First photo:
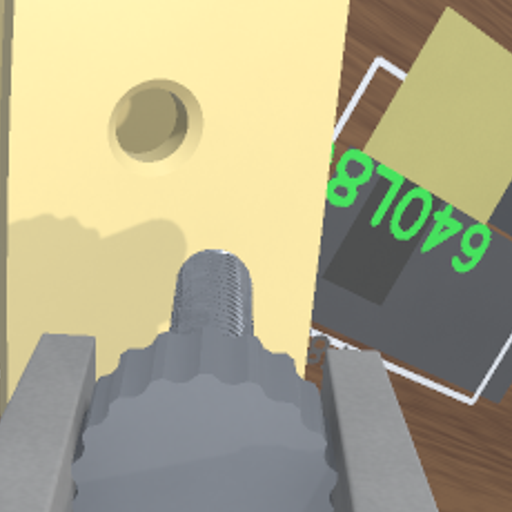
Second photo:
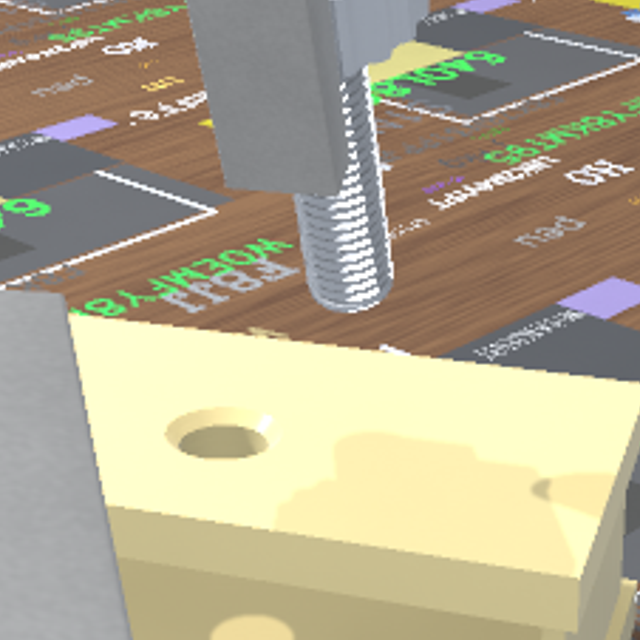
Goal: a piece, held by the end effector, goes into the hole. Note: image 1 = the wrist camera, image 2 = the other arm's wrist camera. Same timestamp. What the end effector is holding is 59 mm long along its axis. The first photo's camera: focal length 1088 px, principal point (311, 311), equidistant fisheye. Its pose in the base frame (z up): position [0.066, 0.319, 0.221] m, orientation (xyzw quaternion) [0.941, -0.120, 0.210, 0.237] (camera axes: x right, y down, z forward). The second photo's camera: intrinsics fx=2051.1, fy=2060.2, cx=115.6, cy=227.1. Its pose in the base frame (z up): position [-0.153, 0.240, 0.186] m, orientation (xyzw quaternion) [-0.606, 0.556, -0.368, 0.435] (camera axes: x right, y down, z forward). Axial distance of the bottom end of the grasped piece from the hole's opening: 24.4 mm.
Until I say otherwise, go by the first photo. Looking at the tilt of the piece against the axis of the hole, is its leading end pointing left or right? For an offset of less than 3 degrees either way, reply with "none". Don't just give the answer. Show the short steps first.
Leading end at (213, 282)
50 mm back along its center line: (205, 449)
If it were straight, that would be at (374, 440)
The difference has a component of 159.0 px left
At about 8.04 px/mm, that's 159.0 / 8.04 = 19.8 mm
Its rear end leans asin(19.8 / 50) = 23° that way, so its leading end points right
So: Right
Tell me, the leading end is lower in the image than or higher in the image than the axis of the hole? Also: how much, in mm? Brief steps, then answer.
Leading end at (213, 282), hole at (156, 128)
Gap along the axis ≈ 24.4 mm
Pushed straight in, it lands at (161, 230)
Its miss has a component of 102.1 px toward the bottom of the picture
Scale that way ≈ 5.51 px/mm
Offset = 102.1 / 5.51 = 18.5 mm
So: Lower, 18.5 mm
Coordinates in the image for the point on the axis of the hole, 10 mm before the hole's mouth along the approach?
(176, 144)
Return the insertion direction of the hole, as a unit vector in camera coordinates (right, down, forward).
[-0.45, -0.40, 0.80]
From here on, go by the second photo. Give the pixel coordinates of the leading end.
(351, 284)
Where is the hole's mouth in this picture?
(223, 432)
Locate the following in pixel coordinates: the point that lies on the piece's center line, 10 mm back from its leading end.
(343, 231)
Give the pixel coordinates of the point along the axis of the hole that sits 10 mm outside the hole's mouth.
(222, 369)
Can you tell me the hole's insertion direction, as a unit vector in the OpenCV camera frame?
[0.04, 0.94, 0.35]
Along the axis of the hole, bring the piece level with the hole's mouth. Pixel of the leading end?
(350, 443)
